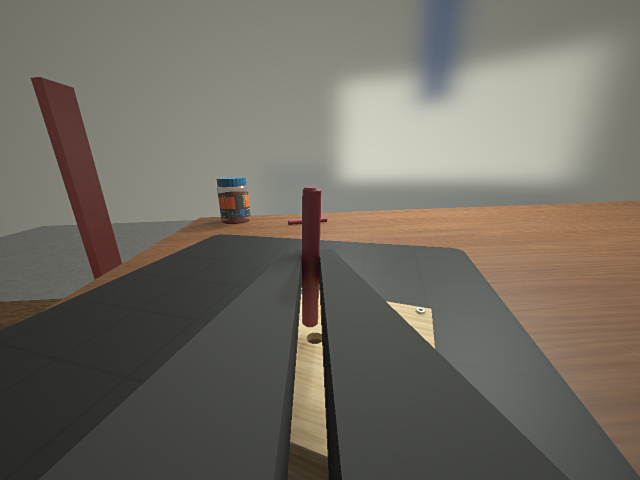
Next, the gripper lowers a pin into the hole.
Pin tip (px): (310, 324)
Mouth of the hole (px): (315, 337)
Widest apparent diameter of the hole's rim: 18 px
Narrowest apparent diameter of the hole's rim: 12 px
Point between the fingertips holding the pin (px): (310, 260)
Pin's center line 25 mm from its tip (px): (310, 274)
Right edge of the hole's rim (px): (323, 337)
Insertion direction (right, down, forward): [0.03, 0.95, 0.31]
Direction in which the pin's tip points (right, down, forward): [-0.01, 0.95, 0.31]
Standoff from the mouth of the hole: 5.4 mm
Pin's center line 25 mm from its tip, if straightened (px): (308, 274)
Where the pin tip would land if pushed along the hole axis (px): (310, 333)
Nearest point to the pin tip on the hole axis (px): (314, 327)
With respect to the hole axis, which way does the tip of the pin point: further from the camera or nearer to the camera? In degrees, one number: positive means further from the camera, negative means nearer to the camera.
0
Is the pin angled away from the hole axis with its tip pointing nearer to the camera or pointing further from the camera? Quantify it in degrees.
0°
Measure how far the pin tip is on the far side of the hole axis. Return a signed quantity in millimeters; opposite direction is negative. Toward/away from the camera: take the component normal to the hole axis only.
2.9
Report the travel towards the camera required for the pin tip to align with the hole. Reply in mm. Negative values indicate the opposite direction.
2.9
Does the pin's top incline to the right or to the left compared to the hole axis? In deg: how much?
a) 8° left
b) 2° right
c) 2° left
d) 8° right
b
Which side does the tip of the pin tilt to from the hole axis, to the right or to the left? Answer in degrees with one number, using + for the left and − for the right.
2
